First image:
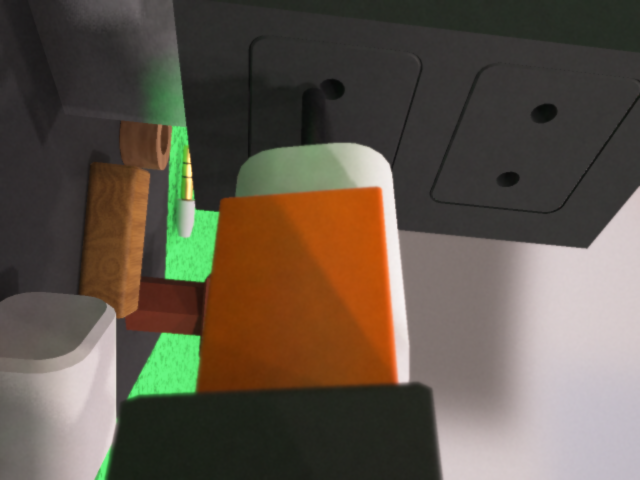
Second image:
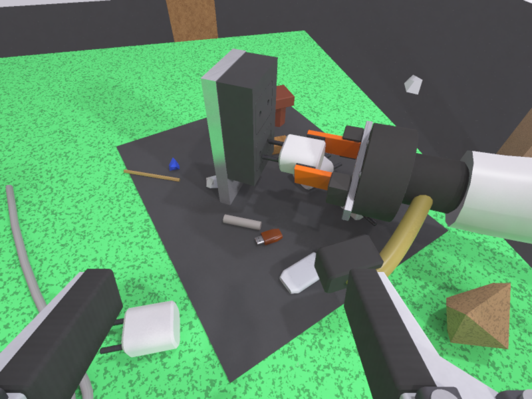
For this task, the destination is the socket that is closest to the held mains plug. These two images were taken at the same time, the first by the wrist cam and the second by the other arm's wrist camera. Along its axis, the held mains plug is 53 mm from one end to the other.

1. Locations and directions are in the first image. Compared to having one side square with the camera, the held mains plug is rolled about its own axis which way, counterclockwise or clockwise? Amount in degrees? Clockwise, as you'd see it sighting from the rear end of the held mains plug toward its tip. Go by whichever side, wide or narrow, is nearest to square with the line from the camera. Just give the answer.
7 degrees counterclockwise

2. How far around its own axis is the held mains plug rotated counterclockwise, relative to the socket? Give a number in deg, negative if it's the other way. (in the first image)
13

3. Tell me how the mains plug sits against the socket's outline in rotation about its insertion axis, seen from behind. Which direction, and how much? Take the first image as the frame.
Counterclockwise, 13 degrees

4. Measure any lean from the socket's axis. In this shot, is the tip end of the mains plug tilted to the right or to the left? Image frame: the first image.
It's tilted to the left.
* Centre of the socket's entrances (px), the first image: (325, 126)
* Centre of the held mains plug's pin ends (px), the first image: (319, 132)
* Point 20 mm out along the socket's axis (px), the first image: (321, 202)
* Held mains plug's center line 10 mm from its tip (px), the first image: (319, 169)
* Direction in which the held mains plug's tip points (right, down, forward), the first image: [0.00, -0.81, 0.59]
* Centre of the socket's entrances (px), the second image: (263, 147)
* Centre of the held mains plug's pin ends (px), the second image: (265, 148)
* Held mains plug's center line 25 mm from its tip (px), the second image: (291, 154)
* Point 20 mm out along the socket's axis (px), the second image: (284, 152)
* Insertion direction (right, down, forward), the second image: [-0.94, -0.27, 0.22]
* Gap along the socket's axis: 1.8 mm
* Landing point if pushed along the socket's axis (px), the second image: (263, 148)
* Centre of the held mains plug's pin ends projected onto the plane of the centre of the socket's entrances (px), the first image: (320, 126)

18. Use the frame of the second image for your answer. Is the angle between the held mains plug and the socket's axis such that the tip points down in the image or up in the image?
Down

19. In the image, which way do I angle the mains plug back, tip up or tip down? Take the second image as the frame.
Tip up
